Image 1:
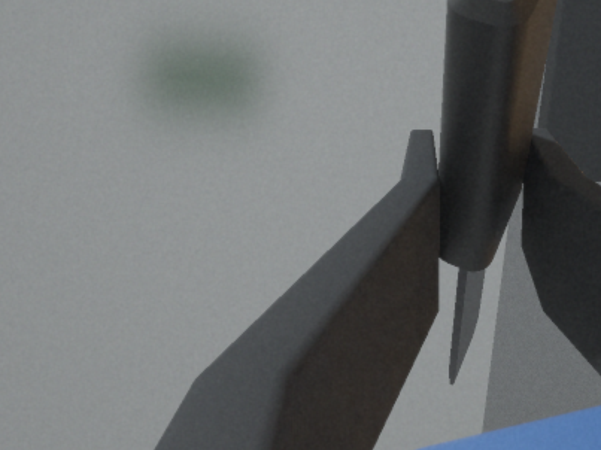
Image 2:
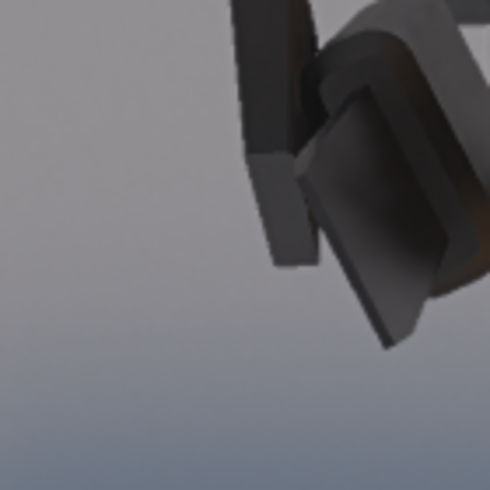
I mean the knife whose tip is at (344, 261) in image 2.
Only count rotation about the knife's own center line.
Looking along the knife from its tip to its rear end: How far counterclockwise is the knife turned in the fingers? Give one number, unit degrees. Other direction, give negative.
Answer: 25
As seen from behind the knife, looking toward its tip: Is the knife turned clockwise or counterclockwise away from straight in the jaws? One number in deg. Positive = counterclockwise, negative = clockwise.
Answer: -25
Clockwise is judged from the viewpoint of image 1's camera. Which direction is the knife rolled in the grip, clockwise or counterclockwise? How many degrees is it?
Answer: clockwise, 25 degrees
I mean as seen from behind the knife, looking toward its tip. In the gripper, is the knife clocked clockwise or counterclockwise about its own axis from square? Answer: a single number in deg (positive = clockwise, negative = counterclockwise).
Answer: 25
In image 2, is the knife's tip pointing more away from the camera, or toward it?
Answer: toward
